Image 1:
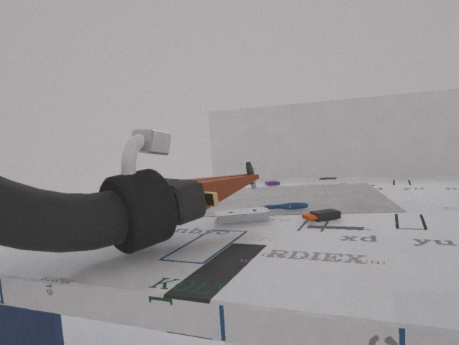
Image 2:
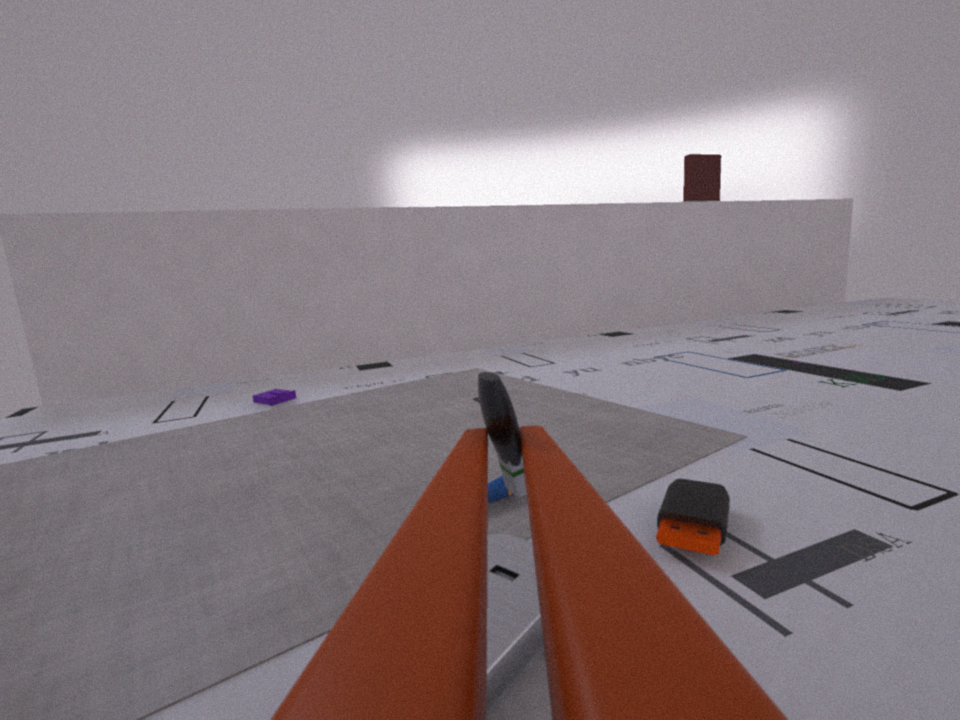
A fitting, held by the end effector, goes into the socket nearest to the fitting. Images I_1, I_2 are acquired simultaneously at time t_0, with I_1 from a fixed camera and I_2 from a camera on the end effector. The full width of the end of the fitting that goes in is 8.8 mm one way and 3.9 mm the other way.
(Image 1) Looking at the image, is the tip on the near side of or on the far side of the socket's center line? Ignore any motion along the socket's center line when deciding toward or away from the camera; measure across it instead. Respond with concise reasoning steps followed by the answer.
Image 1: tip at (254, 188), socket at (254, 210)
Image 2: tip at (517, 489), socket at (504, 572)
Let g be the gap along the axis, d the offset away from image 1's camera, and s the offset to the right in image 1
s ≈ 1.3 mm
In image 1 it looks 27.2 mm out along the axis: 0.98 g + 0.2 d = 27.2
In image 2 it looks 5.1 mm across the axis (right is positive): -0.67 d + 0.74 s = 5.1
Solving: g = 29.0 mm, d = -6.2 mm
So: near side
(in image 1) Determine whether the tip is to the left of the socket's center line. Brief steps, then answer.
Tip at (254, 188), socket at (254, 210)
Gap along the axis ≈ 29.0 mm
Pushed straight in, it lands at (255, 211)
Its miss has a component of 1.0 px right
Scale that way ≈ 0.78 px/mm
Offset = 1.0 / 0.78 = 1.3 mm
So: no
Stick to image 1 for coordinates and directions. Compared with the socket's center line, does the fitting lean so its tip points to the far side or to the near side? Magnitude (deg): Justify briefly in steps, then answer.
If it were straight, the fitting would be seen about 82° from end-on
It's seen about 87° from end-on
Its top leans 87 - 82 = 5° to the far side, so its tip points to the near side
So: 5° to the near side
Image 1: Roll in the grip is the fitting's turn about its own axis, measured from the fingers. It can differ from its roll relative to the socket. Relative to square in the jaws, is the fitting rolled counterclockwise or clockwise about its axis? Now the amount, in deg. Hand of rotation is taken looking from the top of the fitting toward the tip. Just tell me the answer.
25° counterclockwise
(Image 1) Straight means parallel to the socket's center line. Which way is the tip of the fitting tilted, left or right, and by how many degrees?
Right, 10 degrees
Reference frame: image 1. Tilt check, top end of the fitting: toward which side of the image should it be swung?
Right
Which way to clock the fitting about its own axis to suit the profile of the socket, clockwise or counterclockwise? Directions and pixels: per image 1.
counterclockwise
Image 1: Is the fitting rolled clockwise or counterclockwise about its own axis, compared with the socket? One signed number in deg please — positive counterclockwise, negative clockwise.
-28
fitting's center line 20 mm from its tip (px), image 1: (250, 173)
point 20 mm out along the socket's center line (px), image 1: (253, 195)
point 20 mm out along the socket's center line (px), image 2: (500, 512)
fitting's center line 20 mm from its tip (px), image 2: (501, 426)
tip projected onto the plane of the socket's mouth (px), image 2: (522, 579)
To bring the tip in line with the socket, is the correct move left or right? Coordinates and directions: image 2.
left
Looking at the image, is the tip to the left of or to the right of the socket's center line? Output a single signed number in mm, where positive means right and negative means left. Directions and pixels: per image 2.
5.2
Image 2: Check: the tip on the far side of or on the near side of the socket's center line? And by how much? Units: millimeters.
3.6 mm to the near side
